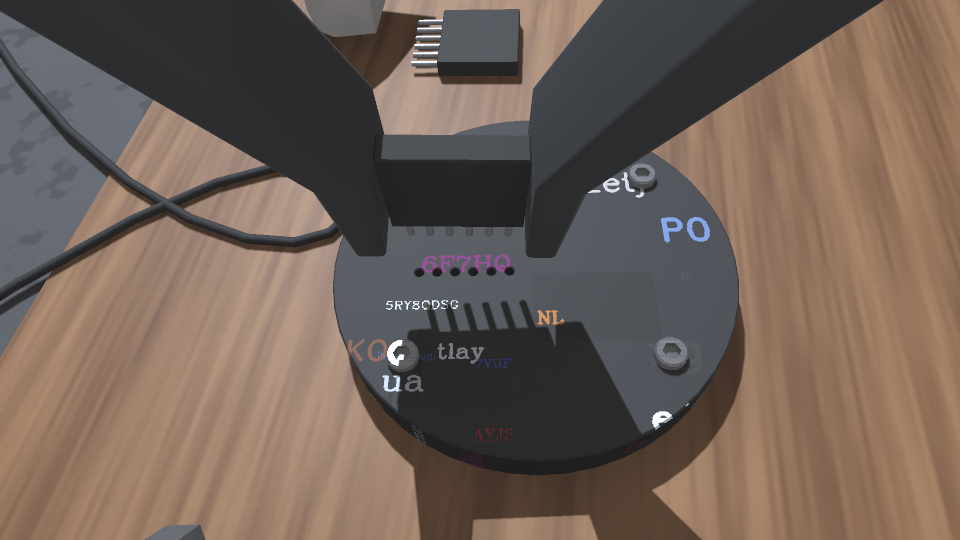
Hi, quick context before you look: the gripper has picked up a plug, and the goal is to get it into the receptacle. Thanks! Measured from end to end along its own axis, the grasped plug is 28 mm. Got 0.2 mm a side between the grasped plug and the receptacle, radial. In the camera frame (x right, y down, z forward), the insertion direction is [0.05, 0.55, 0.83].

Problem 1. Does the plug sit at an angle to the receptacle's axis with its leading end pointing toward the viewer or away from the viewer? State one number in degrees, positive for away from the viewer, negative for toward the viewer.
12

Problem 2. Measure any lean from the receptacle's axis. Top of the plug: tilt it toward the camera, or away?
Away

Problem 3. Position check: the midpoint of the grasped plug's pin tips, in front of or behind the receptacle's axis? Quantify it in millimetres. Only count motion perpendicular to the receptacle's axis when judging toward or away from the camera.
Behind, 1.1 mm

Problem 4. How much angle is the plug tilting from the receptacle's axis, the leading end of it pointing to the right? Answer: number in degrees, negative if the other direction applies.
-1

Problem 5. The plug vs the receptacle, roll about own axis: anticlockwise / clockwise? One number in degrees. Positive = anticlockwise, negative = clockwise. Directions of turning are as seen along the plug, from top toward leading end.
0
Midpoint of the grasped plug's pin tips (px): (459, 233)
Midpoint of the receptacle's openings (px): (464, 271)
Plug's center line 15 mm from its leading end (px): (456, 192)
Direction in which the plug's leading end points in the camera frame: [0.01, 0.37, 0.93]

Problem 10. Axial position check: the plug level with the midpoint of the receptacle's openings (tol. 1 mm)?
No
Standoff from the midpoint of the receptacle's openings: 11.1 mm
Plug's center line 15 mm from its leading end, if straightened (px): (452, 177)
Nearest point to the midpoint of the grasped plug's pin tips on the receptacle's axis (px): (459, 237)
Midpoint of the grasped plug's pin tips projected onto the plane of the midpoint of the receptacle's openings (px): (464, 267)
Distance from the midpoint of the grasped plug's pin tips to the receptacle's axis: 1.1 mm
